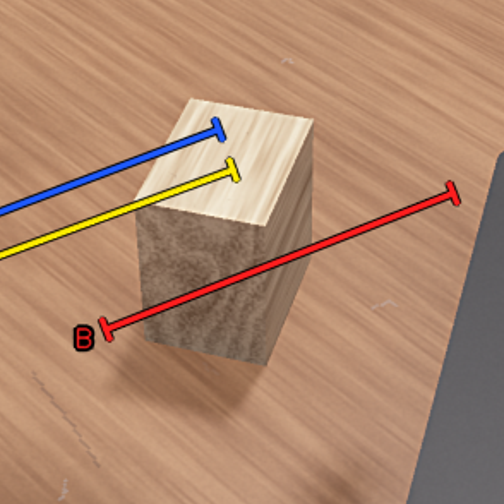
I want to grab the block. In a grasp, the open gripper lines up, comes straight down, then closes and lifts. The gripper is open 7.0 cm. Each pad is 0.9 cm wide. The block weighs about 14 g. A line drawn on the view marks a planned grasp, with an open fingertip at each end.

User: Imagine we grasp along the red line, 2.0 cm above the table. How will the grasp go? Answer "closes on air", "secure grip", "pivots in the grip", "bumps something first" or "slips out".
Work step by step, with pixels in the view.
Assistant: Open fingertips: [105, 329] and [453, 193]
Way in: clear.
The fingers overlap it by 1.4 cm from their tips.
They meet a corner or a slope.
That's too steep for friction to hold.
Answer: slips out
